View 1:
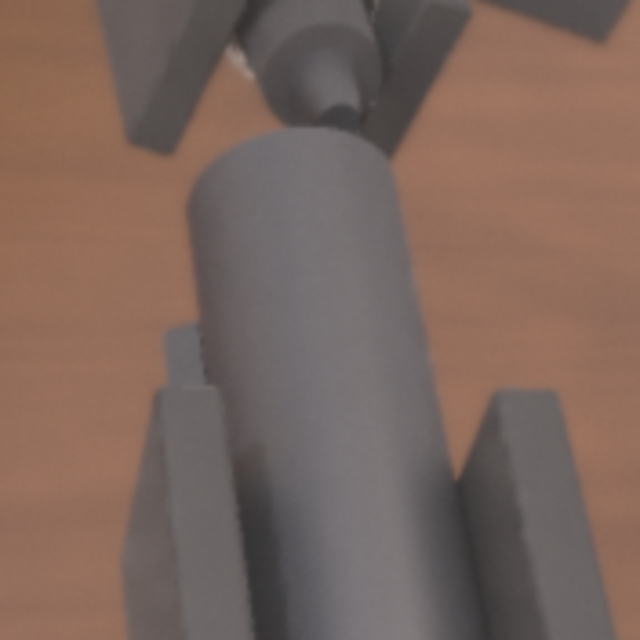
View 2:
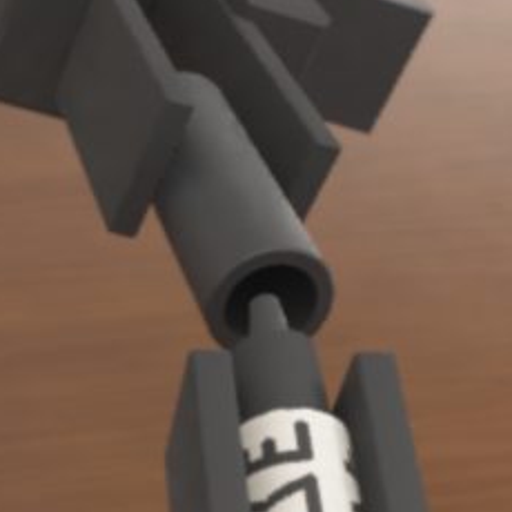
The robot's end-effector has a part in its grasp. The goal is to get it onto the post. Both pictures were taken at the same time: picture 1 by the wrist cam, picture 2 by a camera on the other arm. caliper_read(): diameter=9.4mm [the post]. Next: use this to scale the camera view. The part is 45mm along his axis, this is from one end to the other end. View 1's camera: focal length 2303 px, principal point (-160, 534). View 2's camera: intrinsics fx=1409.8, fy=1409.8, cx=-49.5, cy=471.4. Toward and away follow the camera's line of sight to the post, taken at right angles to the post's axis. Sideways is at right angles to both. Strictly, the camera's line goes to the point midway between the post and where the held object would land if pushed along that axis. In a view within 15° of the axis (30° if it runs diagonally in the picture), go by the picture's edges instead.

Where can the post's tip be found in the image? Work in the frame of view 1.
(339, 122)
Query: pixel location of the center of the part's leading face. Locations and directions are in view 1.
(290, 198)
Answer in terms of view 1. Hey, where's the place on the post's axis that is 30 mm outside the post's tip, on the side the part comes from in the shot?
(430, 356)
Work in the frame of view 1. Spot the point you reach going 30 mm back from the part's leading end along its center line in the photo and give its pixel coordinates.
(348, 564)
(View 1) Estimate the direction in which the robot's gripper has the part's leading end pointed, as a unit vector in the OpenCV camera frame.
[0.00, -0.82, 0.58]
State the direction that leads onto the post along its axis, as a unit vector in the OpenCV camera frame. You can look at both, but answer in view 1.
[0.00, -0.59, 0.81]
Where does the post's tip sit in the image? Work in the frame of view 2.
(264, 303)
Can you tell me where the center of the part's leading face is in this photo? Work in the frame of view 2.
(270, 305)
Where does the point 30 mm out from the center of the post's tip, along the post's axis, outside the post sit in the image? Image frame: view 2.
(234, 103)
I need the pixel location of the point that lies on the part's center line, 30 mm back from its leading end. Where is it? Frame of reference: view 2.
(202, 176)
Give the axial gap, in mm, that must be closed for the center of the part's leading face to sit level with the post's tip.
4 mm
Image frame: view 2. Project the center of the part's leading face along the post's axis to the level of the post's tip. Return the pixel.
(275, 333)
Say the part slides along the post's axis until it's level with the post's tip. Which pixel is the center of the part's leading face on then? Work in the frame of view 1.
(281, 172)
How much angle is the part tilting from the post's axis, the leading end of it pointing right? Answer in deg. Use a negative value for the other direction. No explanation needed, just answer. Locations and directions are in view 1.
+7
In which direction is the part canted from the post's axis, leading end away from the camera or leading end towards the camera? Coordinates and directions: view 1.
Towards
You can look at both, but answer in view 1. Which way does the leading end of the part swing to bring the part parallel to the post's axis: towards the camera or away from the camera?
Away
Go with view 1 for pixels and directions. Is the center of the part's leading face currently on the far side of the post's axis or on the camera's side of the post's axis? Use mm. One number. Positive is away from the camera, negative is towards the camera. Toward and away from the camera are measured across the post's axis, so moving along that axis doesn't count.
+2
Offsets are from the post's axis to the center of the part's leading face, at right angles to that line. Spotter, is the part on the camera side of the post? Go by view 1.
No
